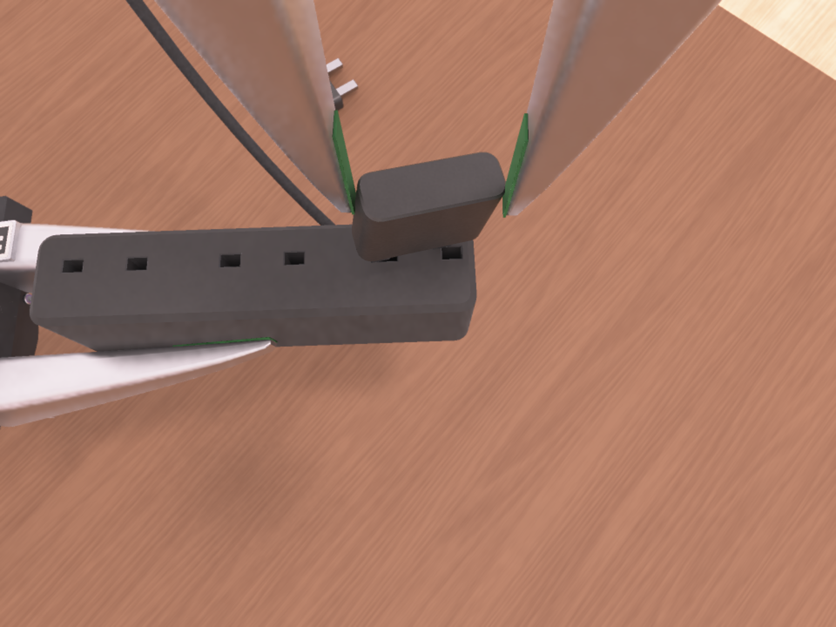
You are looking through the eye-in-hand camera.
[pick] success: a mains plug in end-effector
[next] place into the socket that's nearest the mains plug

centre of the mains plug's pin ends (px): (409, 249)
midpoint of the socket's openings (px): (419, 253)
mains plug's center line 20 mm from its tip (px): (418, 225)
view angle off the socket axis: 21.6°
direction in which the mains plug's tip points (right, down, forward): [-0.15, 0.27, 0.95]
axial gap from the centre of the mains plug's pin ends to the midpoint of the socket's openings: 2.3 mm
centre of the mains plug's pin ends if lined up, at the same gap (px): (419, 251)
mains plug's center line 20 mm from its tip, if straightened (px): (408, 225)
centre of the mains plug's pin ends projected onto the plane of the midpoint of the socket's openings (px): (409, 252)

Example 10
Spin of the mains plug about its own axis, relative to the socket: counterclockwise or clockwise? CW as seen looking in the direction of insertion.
counterclockwise

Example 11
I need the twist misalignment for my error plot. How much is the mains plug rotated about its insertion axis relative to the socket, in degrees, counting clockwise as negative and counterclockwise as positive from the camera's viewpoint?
14.0°

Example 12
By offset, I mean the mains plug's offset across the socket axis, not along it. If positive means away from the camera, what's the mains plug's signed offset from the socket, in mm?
+0.7 mm

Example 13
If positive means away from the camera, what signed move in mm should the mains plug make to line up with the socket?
-0.7 mm

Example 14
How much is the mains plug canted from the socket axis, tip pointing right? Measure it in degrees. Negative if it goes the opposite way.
-9.0

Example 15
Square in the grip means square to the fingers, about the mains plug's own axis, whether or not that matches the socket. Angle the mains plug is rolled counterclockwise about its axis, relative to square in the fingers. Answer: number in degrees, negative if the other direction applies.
17.3
